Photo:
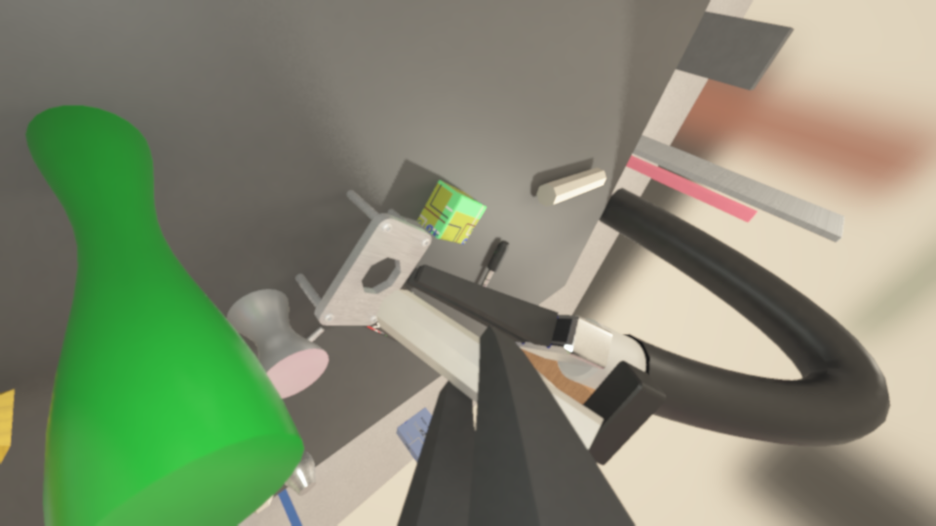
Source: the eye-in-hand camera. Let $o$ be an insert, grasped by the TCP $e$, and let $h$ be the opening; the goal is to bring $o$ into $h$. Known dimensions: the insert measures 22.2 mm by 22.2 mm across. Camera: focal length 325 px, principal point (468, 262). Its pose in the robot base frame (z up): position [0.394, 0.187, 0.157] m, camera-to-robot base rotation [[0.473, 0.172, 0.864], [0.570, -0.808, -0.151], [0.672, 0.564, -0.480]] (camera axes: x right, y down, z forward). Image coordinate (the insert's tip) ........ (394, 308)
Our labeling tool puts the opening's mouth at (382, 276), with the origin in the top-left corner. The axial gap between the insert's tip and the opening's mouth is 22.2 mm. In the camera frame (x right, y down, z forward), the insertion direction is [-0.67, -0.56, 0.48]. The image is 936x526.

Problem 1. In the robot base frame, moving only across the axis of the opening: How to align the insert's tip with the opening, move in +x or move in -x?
+x
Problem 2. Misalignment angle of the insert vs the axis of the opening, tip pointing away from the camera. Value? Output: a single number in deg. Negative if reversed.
+4.2
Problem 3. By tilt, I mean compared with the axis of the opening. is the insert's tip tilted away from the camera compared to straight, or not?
yes
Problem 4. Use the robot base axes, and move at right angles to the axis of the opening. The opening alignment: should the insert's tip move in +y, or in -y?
+y
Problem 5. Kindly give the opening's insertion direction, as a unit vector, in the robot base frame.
[0.00, 0.00, -1.00]
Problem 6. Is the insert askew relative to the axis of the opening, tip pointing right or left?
Left
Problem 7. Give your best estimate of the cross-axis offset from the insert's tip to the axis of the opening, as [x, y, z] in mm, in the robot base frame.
[3.5, 6.0, 0.0]
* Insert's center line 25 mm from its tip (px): (427, 331)
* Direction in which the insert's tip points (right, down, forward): [-0.77, -0.41, 0.49]
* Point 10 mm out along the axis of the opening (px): (391, 286)
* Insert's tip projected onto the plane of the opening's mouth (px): (372, 283)
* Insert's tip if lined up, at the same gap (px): (404, 299)
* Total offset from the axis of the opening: 7.0 mm
